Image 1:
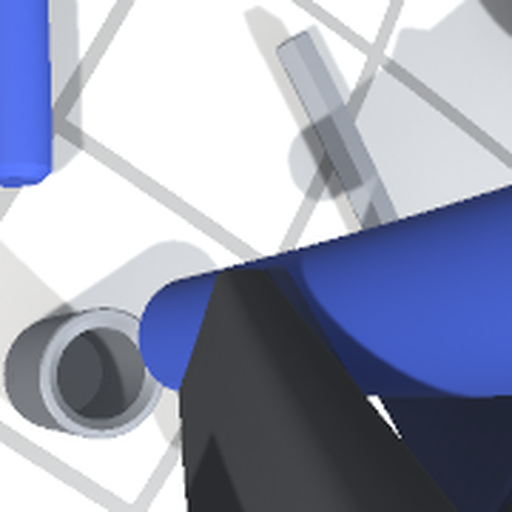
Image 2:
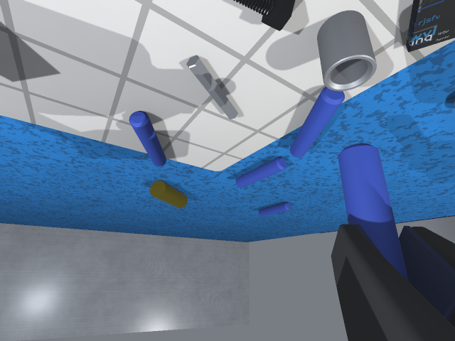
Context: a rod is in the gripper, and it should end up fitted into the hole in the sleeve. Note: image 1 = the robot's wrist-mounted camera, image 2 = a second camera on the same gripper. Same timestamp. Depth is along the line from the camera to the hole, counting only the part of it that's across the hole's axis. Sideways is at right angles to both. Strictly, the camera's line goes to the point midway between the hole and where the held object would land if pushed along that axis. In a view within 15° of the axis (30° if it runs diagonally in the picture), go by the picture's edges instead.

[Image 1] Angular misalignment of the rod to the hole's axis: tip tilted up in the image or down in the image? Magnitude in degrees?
0°
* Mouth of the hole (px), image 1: x=104, y=373
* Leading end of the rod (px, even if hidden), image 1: x=185, y=335
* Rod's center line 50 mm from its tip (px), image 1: x=416, y=306
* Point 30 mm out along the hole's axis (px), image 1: x=176, y=374
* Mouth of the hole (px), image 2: x=349, y=75
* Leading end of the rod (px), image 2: x=356, y=149
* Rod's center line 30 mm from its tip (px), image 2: x=371, y=225
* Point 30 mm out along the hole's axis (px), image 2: x=361, y=135
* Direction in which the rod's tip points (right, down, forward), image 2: [0.03, -0.93, 0.37]
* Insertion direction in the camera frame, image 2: [0.03, -0.93, 0.37]
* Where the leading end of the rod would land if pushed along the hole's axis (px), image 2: x=344, y=83
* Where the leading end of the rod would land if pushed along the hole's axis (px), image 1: x=104, y=343
